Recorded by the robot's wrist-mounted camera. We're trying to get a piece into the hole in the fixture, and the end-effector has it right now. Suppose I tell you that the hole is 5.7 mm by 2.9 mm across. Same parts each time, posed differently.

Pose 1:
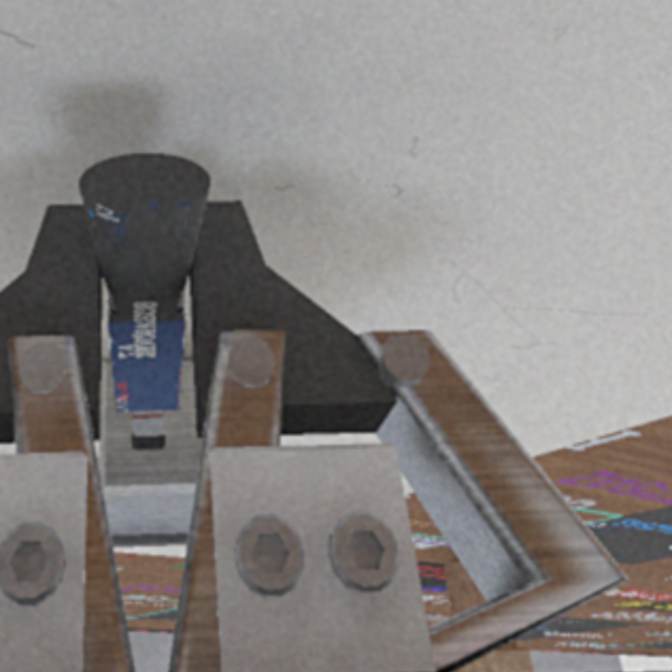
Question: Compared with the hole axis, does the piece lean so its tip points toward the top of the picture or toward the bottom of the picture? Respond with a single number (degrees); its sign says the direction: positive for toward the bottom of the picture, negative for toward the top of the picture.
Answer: 0

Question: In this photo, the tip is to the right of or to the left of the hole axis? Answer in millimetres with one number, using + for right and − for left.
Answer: 0.0

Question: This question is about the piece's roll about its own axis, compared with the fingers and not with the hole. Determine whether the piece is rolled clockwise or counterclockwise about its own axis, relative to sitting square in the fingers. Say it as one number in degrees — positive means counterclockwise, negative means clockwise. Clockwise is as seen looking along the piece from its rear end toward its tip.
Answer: 0
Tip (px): (148, 428)

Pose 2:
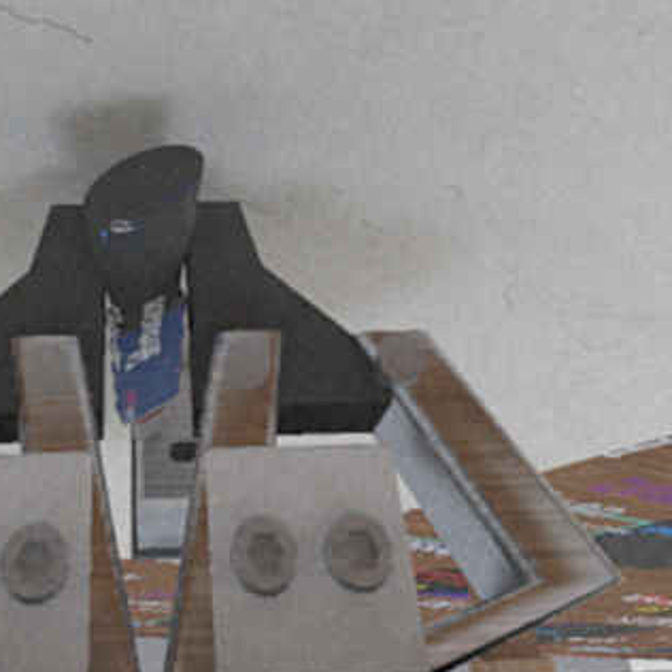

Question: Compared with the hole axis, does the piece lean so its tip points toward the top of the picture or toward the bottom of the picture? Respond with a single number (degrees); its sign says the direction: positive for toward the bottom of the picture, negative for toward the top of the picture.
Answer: 0

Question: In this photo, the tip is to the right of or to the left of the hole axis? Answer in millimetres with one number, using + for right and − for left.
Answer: -6.4

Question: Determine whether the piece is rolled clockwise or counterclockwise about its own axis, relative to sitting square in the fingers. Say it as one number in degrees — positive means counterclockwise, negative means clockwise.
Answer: 26
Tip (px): (148, 428)

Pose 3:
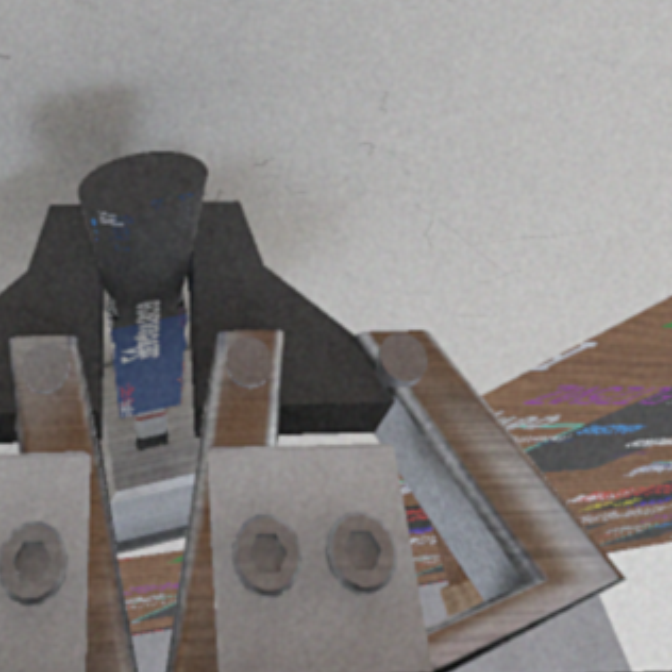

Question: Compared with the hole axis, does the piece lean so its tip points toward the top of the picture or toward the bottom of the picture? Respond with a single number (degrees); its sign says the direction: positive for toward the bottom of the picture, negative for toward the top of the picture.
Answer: 0

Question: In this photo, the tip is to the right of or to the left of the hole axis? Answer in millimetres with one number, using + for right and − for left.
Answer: -0.2

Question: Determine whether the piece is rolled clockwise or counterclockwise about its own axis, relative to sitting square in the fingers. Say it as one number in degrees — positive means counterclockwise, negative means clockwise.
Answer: 10
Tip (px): (150, 428)

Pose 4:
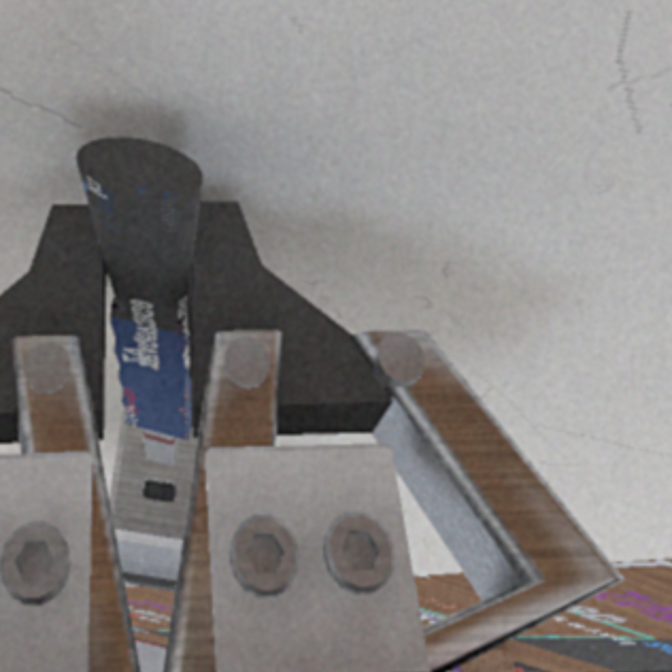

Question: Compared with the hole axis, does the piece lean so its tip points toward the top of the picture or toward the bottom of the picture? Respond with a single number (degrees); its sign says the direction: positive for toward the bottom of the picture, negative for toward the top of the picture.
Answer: 4

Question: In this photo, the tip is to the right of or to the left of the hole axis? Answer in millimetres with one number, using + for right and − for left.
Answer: 0.3

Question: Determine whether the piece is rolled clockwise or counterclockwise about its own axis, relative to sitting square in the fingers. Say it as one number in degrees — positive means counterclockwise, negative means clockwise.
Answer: -17
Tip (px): (161, 455)

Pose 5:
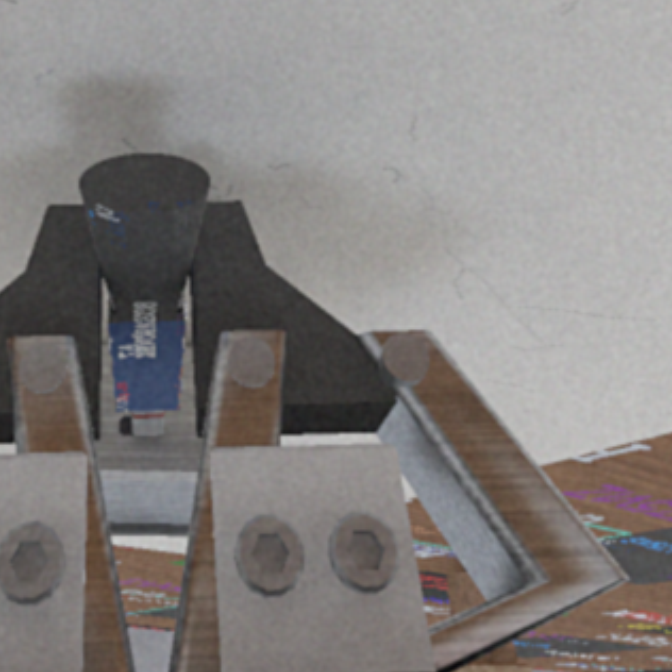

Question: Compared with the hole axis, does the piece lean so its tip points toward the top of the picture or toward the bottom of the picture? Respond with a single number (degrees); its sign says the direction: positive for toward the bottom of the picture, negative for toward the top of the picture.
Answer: 0

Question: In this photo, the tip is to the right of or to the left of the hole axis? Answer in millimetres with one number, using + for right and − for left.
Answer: 2.0

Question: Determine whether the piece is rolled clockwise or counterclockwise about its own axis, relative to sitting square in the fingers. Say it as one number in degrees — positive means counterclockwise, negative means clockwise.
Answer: 0
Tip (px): (148, 428)

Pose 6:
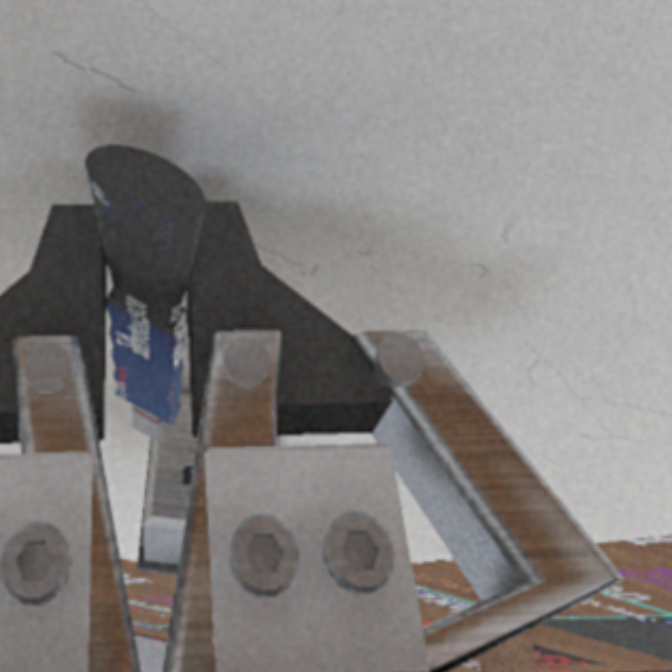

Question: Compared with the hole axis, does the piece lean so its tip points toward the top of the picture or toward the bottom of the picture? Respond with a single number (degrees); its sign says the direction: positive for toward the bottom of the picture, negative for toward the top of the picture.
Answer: 0

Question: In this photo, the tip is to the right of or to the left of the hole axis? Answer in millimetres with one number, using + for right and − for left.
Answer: -8.5

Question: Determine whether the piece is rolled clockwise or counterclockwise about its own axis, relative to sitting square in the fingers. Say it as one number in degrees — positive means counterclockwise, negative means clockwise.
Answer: -28
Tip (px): (148, 428)

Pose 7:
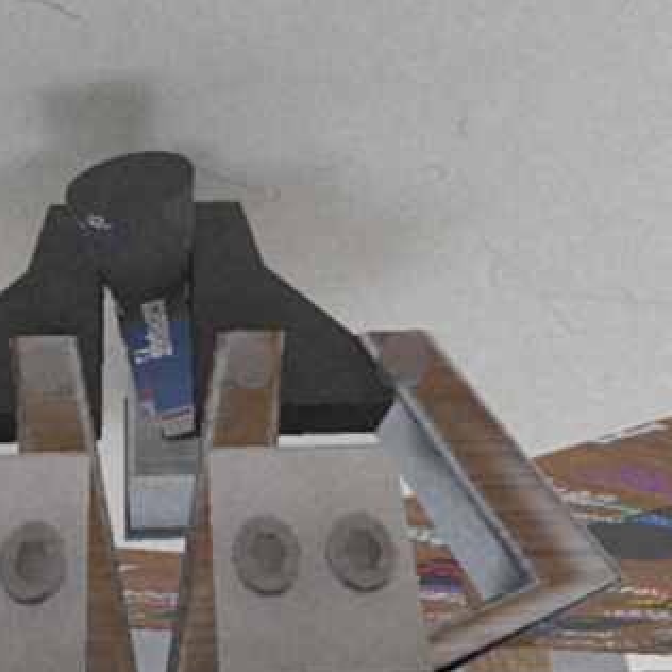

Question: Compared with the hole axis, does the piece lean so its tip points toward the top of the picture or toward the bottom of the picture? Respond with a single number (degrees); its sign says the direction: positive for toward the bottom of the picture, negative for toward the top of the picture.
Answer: 0

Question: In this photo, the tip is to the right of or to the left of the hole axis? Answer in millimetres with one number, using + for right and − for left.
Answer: -0.1

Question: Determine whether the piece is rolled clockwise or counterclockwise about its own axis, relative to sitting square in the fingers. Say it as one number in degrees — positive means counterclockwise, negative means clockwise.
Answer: 11
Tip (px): (178, 426)

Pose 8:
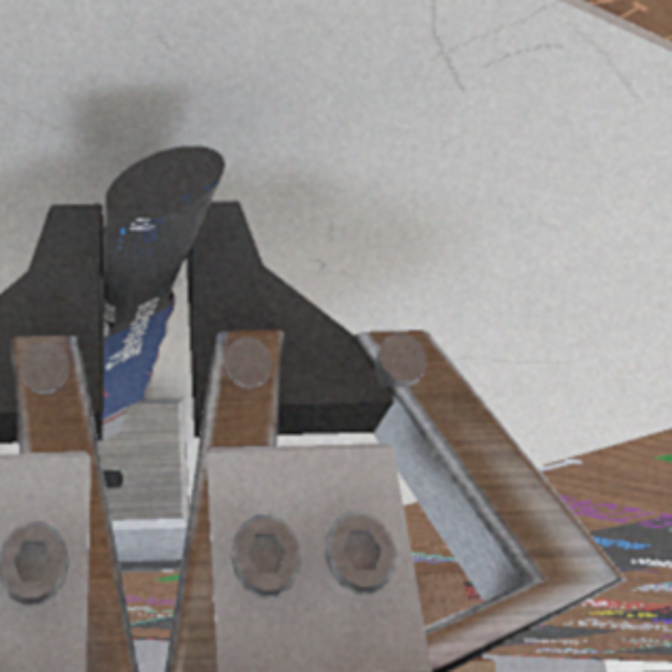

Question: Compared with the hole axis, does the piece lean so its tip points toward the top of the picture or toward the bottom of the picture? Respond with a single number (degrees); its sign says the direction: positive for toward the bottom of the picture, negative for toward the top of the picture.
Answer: 0

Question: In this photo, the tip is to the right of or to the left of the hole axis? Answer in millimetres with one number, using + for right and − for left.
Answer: 0.8

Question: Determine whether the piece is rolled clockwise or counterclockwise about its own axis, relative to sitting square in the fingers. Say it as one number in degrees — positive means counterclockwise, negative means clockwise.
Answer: 26
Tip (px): (106, 430)
